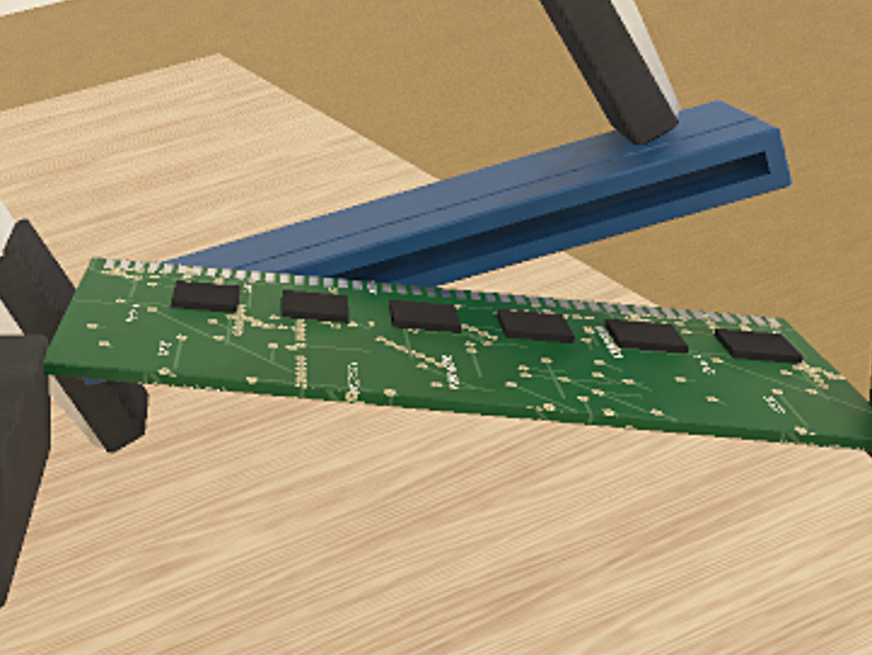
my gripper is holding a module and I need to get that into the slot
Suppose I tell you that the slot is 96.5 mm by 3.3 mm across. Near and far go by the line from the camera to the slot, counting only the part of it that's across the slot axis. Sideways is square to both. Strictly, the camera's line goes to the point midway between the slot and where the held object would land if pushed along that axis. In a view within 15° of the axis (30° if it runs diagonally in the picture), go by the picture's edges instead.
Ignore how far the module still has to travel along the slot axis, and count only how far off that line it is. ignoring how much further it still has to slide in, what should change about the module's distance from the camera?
make it closer
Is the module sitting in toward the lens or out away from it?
out
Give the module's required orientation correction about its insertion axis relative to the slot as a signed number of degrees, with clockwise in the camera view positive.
-21°
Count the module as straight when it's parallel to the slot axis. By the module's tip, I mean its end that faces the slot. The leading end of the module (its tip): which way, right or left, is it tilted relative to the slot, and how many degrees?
Right, 3°
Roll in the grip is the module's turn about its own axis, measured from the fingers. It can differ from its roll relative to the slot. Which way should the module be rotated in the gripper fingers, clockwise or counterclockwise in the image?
Counterclockwise
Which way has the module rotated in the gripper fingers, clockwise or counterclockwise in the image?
Clockwise
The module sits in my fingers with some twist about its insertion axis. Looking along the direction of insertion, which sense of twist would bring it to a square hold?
Counterclockwise
